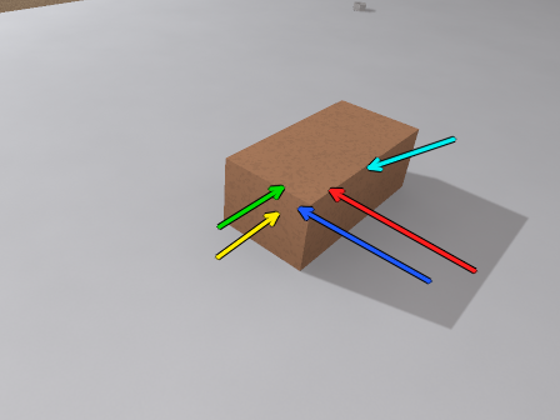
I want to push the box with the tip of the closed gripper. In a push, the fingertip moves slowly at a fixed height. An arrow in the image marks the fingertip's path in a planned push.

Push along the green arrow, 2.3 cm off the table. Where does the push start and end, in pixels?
From (219, 226) to (281, 187)

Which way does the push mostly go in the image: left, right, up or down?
right

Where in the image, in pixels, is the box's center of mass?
(323, 174)

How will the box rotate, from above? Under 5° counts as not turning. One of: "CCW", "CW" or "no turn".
no turn
